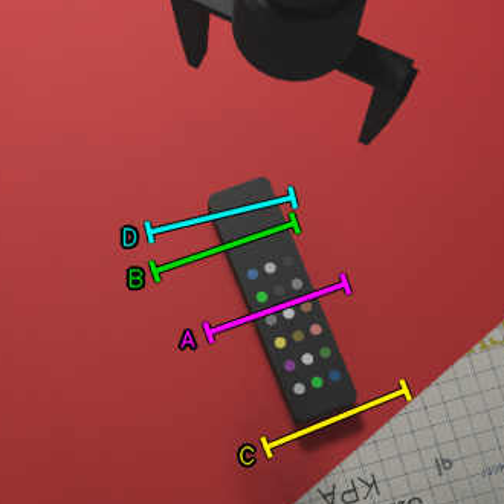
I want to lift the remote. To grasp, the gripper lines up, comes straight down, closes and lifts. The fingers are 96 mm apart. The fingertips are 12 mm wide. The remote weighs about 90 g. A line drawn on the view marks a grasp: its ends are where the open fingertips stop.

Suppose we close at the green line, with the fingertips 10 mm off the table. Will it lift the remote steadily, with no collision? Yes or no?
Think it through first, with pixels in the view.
Open fingertips: [154, 271] and [294, 223]
Way in: clear.
The fingers overlap it by 7 mm from their tips.
Width at the pads: 44 mm
Once gripped, the pads press on it about 10° from head-on.
Weight: about 90 g
Center of mass: [280, 300], 45 mm horizontally from the middle of where it's gripped
The pads can hold that.
Answer: Yes
